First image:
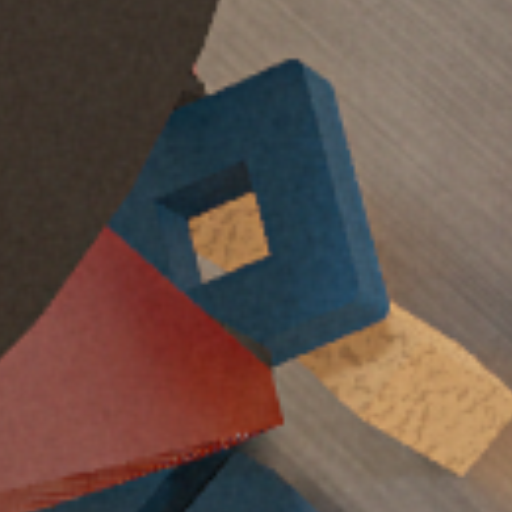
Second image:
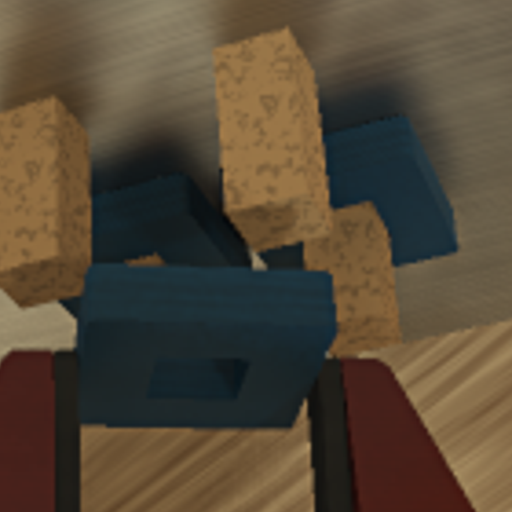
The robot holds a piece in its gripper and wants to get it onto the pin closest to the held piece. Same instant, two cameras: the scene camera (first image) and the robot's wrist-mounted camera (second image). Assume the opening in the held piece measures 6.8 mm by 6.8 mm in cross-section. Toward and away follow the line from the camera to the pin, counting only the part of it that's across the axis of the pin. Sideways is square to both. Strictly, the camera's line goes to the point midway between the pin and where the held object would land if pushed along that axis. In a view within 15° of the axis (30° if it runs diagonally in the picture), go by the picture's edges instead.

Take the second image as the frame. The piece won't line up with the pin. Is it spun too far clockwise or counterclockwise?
It's spun 30° too far clockwise.
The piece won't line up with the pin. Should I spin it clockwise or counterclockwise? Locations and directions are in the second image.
Spin it 30° counterclockwise.
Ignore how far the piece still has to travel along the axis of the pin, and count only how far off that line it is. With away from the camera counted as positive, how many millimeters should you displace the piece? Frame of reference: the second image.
-1.7 mm
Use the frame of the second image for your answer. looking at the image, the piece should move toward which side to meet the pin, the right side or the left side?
the right side
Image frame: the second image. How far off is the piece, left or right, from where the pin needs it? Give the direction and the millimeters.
6.9 mm left
